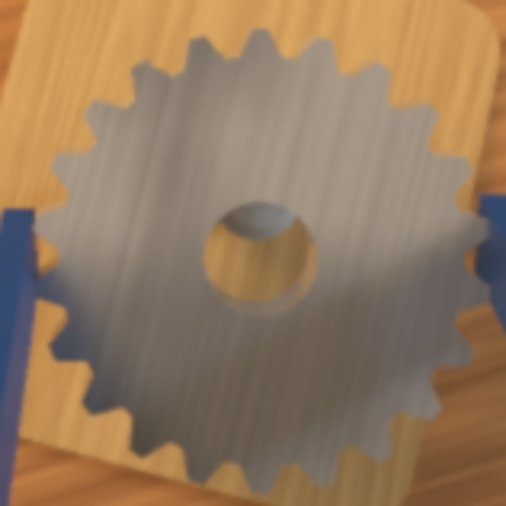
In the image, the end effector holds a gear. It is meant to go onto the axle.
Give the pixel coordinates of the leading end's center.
(254,247)

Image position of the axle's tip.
(257,192)

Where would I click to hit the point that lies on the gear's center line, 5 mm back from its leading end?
(258,254)

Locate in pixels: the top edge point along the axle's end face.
(256,158)

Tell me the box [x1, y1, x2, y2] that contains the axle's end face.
[223, 158, 291, 227]

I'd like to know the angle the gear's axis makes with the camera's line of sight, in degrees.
11 degrees

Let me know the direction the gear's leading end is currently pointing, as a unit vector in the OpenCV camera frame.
[0.02, 0.06, 1.00]

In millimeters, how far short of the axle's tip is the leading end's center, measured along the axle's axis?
Can't tell exactly from nearly end-on: about 3 to 21 mm. A side view would help.

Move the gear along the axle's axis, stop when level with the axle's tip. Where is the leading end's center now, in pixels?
(242,239)

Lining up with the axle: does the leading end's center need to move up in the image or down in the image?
Up

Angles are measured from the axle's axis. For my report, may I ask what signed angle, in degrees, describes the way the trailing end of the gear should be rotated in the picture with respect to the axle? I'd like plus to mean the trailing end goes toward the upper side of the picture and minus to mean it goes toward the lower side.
+6°

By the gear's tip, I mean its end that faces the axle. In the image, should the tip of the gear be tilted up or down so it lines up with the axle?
down

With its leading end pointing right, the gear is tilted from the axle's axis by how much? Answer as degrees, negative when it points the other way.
2

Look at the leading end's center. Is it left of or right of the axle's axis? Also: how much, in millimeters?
Left, 2.2 mm

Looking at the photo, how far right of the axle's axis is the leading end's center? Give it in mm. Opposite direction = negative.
-2.2
